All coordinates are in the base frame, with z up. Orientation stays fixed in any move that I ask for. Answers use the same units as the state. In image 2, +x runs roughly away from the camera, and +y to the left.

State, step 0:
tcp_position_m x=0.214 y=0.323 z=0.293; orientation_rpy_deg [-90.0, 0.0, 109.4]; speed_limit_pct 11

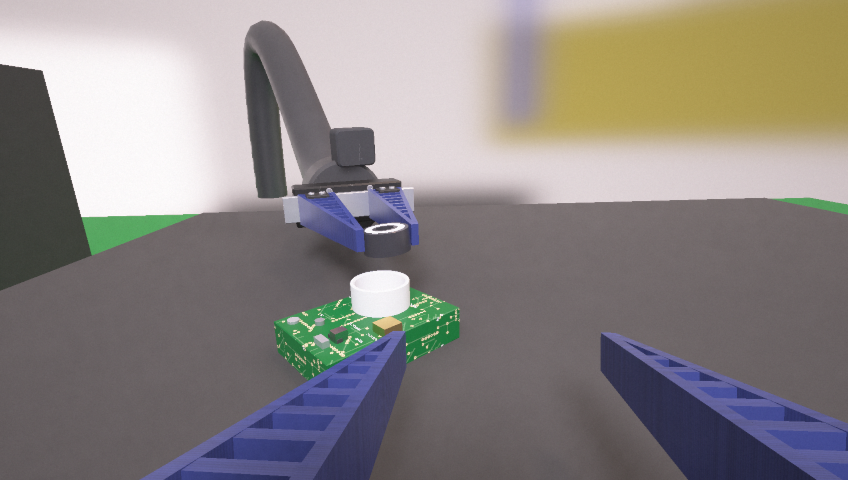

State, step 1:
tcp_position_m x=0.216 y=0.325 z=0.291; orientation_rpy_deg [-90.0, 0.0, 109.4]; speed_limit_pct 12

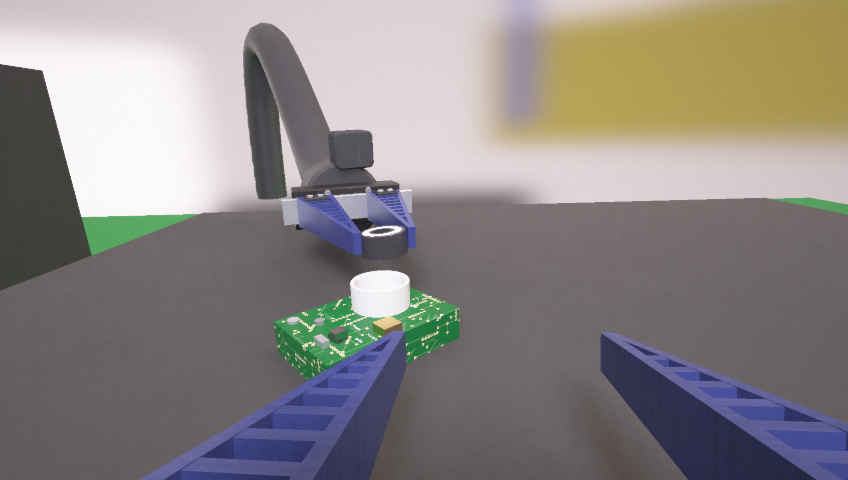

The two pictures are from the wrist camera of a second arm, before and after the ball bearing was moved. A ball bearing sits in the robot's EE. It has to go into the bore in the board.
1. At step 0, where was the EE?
x=0.214 y=0.323 z=0.293
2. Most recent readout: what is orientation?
[-90.0, 0.0, 109.4]
